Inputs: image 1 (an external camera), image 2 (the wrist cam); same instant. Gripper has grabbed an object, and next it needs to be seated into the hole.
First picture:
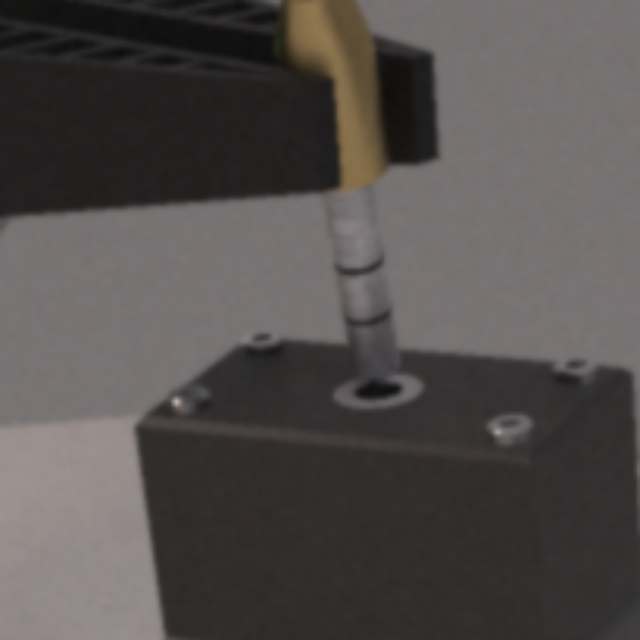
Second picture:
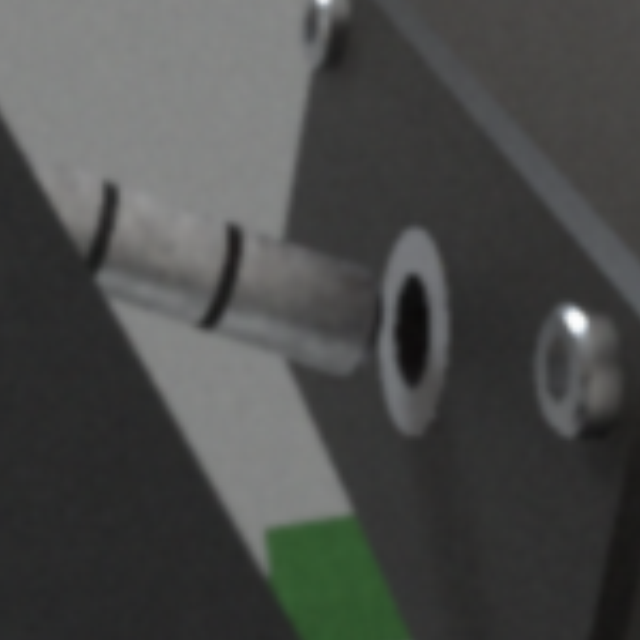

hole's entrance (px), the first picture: (378, 391)
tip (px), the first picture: (377, 372)
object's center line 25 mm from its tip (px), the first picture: (349, 202)
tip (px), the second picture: (368, 327)
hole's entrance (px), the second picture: (412, 330)
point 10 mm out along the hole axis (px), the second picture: (242, 312)
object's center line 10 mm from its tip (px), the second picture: (205, 272)
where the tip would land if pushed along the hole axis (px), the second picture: (412, 332)
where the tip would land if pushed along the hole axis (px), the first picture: (379, 390)
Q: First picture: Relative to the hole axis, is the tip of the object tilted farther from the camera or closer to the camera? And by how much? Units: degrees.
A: 12° farther
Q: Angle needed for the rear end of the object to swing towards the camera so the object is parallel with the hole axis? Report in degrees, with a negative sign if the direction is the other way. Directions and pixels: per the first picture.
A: -12
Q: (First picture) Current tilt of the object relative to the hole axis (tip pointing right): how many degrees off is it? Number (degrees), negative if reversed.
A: 3
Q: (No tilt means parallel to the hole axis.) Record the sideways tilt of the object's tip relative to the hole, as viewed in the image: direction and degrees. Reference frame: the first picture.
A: Right, 3°
